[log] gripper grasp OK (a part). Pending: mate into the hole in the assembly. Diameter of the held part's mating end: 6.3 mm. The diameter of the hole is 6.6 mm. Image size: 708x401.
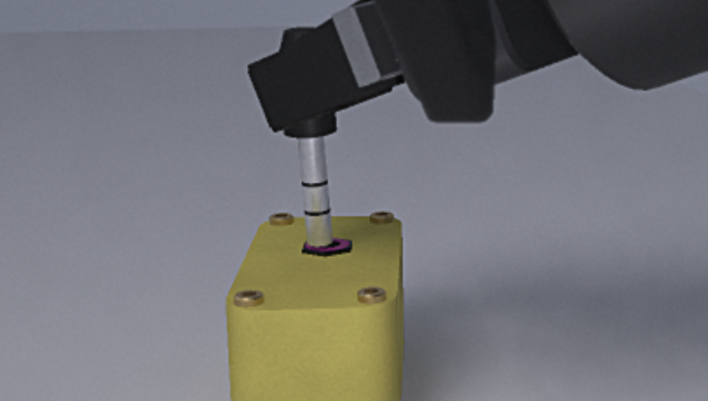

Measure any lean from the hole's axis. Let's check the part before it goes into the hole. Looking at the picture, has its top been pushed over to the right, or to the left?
Left
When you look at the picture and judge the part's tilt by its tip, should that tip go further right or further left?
The tip should go further left.
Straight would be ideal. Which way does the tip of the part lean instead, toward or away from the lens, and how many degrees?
Away from the lens, 3.6°
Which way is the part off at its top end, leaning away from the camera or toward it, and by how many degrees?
Toward the camera, 3.6°
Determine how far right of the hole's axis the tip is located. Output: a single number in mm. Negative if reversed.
-1.7
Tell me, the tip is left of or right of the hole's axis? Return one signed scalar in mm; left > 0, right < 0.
1.7
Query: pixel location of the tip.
(320, 245)
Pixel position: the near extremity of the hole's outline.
(327, 248)
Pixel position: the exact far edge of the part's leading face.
(320, 242)
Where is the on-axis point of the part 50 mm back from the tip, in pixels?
(303, 51)
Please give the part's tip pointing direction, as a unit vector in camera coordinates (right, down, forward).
[0.00, 0.95, 0.31]
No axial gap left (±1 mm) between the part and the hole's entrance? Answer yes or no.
Yes
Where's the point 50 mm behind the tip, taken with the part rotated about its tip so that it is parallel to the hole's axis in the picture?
(313, 48)
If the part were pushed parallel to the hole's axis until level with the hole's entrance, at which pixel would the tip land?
(320, 246)
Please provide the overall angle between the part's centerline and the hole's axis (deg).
4.5°
